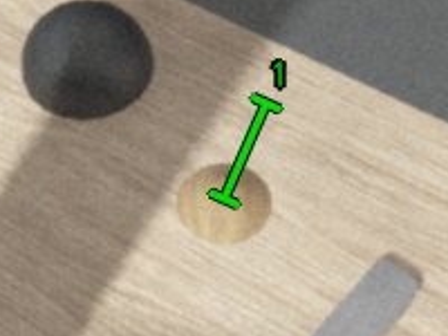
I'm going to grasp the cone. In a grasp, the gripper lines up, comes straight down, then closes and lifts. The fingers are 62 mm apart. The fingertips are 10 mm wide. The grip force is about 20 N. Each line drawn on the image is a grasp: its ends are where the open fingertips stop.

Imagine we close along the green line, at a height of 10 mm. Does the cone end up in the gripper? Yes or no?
No
